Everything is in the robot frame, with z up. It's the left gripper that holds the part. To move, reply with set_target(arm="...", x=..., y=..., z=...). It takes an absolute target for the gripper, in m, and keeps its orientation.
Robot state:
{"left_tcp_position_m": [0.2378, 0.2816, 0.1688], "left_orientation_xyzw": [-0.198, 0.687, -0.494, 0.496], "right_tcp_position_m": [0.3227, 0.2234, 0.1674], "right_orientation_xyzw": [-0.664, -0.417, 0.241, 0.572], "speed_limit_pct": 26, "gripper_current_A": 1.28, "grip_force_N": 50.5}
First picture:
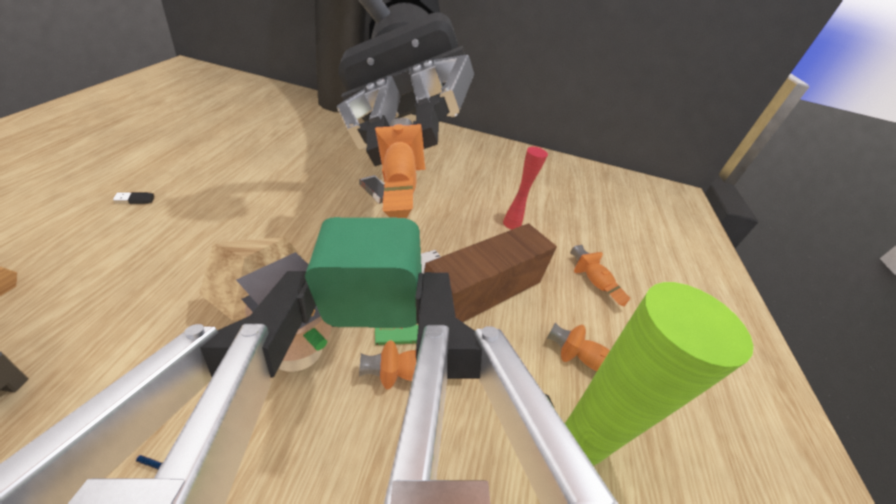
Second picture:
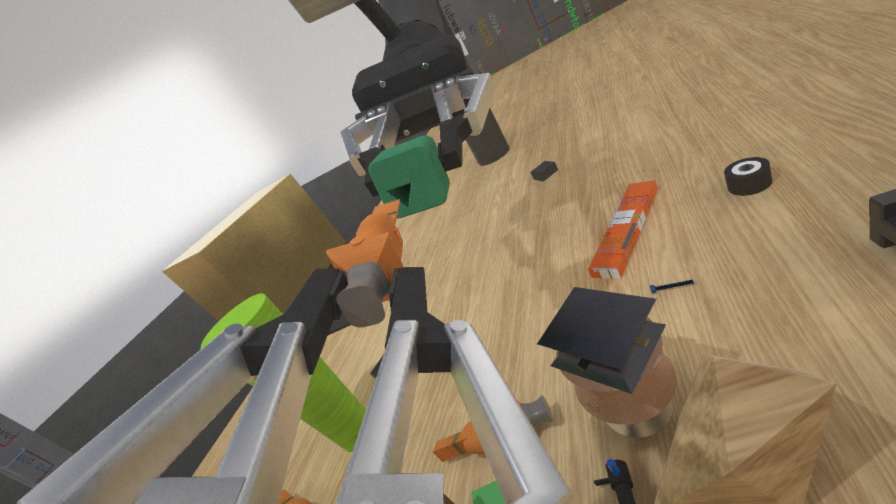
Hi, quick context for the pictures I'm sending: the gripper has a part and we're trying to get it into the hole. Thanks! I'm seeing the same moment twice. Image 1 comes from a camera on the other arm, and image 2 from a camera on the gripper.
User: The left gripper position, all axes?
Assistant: [0.2378, 0.2816, 0.1688]

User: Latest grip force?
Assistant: 50.5 N

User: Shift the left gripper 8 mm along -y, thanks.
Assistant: set_target(arm="left", x=0.2378, y=0.2736, z=0.1688)
